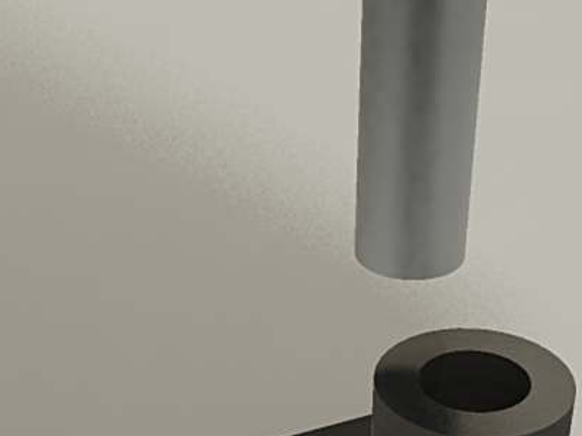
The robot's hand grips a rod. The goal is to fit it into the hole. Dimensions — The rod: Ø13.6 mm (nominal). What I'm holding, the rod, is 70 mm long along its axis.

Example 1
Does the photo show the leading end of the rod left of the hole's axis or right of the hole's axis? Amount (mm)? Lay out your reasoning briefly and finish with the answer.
Leading end at (409, 252), hole at (474, 380)
Gap along the axis ≈ 14.6 mm
Pushed straight in, it lands at (403, 354)
Its miss has a component of 72.8 px left
Scale that way ≈ 7.89 px/mm
Offset = 72.8 / 7.89 = 9.2 mm
So: Left, 9.2 mm

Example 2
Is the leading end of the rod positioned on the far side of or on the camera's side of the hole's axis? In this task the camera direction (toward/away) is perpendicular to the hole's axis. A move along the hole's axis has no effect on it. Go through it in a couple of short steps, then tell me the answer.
Leading end at (409, 252), hole at (474, 380)
Gap along the axis ≈ 14.6 mm
Pushed straight in, it lands at (403, 354)
Its miss has a component of 20.7 px away from the camera
Scale that way ≈ 4.25 px/mm
Offset = 20.7 / 4.25 = 4.9 mm
So: Far side

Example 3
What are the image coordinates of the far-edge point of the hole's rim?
(475, 350)

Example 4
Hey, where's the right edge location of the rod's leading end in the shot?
(465, 256)

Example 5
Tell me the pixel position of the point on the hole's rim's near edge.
(473, 412)

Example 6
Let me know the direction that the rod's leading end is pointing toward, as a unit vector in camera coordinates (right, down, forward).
[-0.02, 0.78, 0.63]

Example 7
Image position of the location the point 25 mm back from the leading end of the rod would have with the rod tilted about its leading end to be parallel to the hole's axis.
(421, 50)
